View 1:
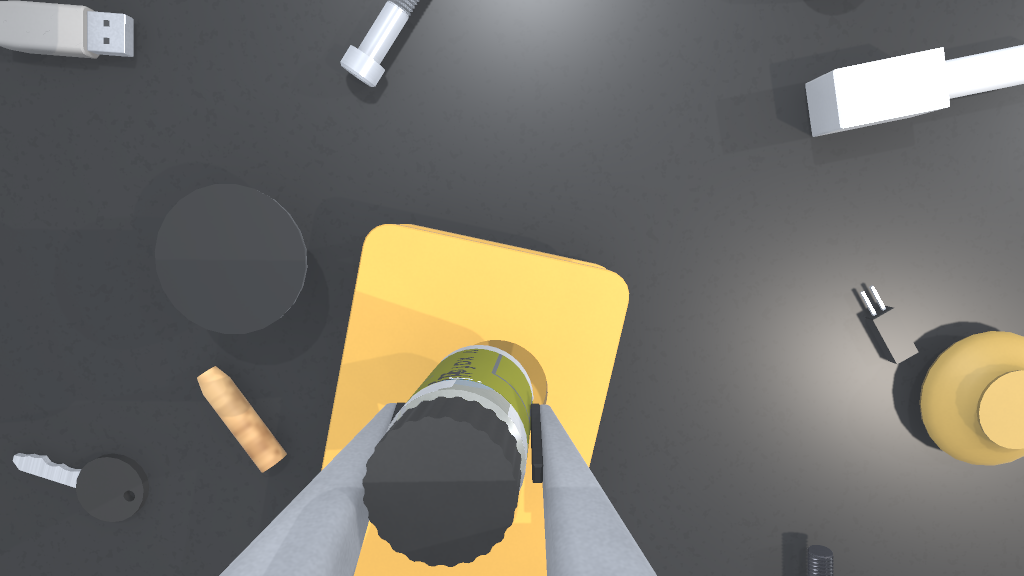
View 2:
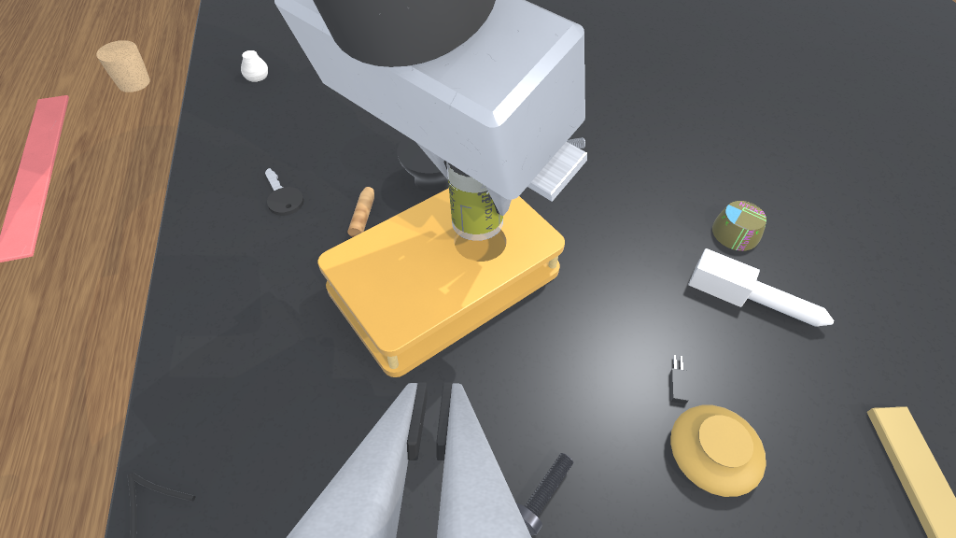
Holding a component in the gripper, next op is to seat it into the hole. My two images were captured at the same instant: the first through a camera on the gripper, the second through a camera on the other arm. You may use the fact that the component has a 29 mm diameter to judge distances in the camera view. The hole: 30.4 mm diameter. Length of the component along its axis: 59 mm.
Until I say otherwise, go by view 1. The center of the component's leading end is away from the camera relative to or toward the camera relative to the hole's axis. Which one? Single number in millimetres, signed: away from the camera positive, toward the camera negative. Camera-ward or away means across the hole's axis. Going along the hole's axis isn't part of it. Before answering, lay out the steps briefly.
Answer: View 1: leading end at [481, 395], hole at [496, 390]
View 2: leading end at [477, 224], hole at [480, 240]
Let g be the gap along the axis, d the offset away from view 1's camera, and s the offset to the right in view 1
s ≈ -4.0 mm
In view 1 it looks 1.7 mm out along the axis: 0.28 g + 0.96 d + 0.04 s = 1.7
In view 2 it looks 9.4 mm out along the axis: 0.64 g - 0.51 d - 0.58 s = 9.4
Solving: g = 10.2 mm, d = -1.0 mm
Answer: -1.0

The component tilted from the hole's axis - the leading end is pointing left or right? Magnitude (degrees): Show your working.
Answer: Leading end at [481, 395]
50 mm back along its center line: [448, 471]
If it were straight, that would be at [465, 472]
The difference has a component of 16.6 px left
At about 5.26 px/mm, that's 16.6 / 5.26 = 3.2 mm
Its tail end leans asin(3.2 / 50) = 4° that way, so its leading end points right
Answer: right, 4°

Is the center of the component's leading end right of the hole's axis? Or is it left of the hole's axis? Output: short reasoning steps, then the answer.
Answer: Leading end at [481, 395], hole at [496, 390]
Gap along the axis ≈ 10.2 mm
Pushed straight in, it lands at [483, 384]
Its miss has a component of 13.7 px left
Scale that way ≈ 3.4 px/mm
Offset = 13.7 / 3.4 = 4.0 mm
Answer: left

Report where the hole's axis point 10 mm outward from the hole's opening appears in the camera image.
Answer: [494, 401]

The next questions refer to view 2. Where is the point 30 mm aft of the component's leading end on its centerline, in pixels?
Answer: [476, 184]

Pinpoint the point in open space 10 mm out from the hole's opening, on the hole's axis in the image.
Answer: [480, 229]

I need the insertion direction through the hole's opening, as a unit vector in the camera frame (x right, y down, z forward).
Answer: [-0.02, 0.60, 0.80]

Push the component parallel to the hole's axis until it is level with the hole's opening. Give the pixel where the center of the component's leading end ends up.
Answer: [477, 235]
